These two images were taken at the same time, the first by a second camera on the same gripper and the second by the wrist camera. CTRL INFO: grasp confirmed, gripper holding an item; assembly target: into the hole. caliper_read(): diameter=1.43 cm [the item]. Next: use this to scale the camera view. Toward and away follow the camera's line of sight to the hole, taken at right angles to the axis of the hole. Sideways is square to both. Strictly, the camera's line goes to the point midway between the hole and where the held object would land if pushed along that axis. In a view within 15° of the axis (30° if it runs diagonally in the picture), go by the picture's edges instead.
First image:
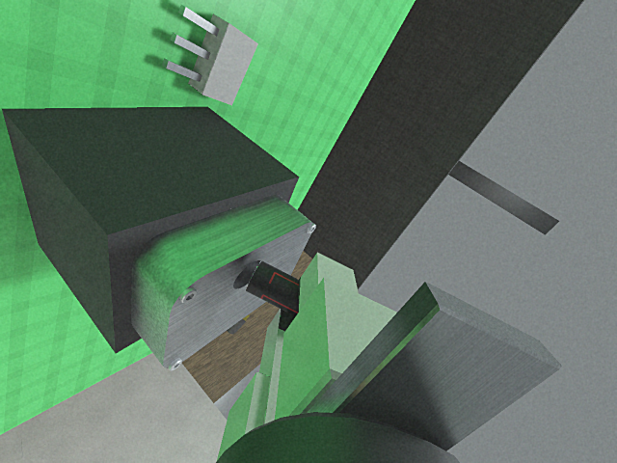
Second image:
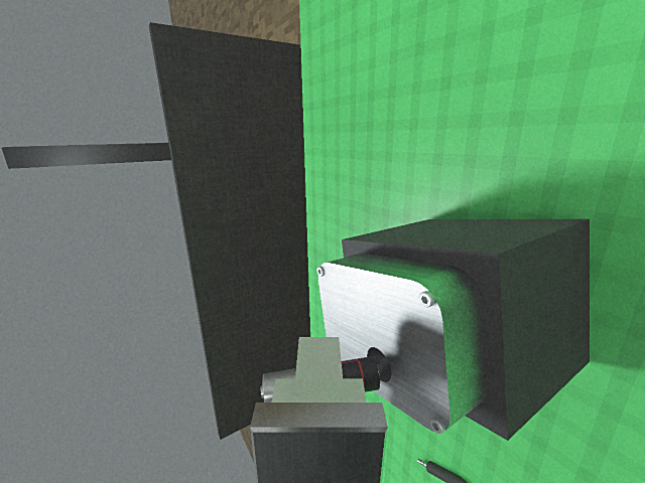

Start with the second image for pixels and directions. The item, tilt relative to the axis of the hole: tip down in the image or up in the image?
down

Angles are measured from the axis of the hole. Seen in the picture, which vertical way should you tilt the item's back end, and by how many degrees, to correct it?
Down, 16°

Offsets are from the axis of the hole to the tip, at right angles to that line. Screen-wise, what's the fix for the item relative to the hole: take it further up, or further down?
Take it further up on the screen.

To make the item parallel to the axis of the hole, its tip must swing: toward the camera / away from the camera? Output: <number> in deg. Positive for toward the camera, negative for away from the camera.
-17

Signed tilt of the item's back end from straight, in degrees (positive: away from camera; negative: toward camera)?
+17°

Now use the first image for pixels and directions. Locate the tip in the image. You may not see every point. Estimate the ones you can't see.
x=253, y=275

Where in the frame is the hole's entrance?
x=248, y=274

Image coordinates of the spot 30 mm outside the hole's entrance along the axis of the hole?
x=298, y=324

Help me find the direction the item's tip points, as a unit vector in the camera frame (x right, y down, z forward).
[-0.89, -0.46, -0.03]

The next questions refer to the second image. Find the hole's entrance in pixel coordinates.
x=378, y=364

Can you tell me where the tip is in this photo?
x=375, y=372

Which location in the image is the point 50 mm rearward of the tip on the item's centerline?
x=264, y=391

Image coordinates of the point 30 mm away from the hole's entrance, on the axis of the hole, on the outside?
x=324, y=393

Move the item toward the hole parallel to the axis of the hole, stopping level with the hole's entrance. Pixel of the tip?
x=379, y=370

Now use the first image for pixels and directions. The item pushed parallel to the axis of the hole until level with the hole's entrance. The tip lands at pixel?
x=249, y=271

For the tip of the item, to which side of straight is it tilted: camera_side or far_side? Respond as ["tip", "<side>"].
["tip", "camera_side"]

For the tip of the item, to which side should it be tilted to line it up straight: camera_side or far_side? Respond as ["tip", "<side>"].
["tip", "far_side"]

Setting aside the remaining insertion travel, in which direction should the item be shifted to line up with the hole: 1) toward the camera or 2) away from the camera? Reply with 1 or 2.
2

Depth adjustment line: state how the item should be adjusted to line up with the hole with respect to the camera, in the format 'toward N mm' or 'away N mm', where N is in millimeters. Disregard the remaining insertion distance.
away 2.4 mm
